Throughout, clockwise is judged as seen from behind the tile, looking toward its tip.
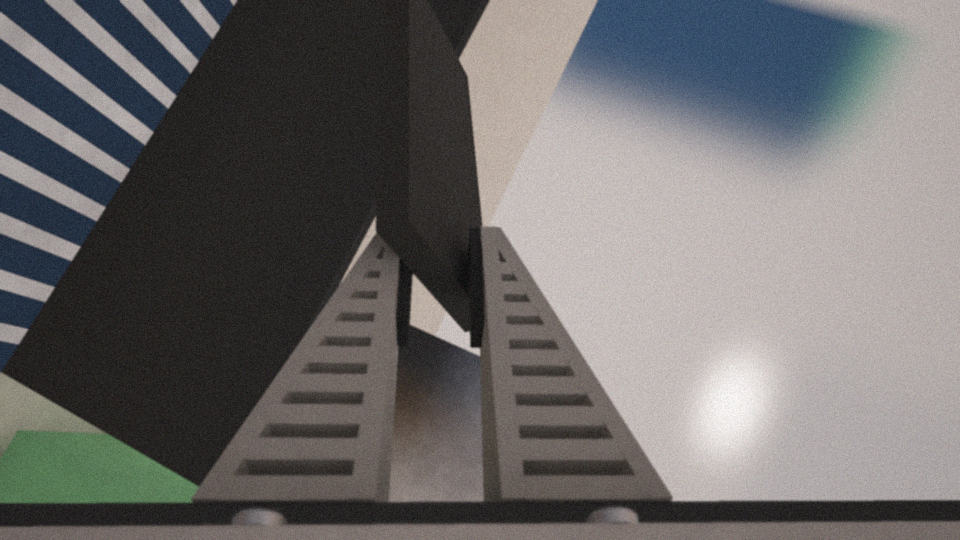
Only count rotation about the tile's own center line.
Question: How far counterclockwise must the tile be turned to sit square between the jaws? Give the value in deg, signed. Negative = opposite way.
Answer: -27
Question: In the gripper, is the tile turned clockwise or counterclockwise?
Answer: counterclockwise
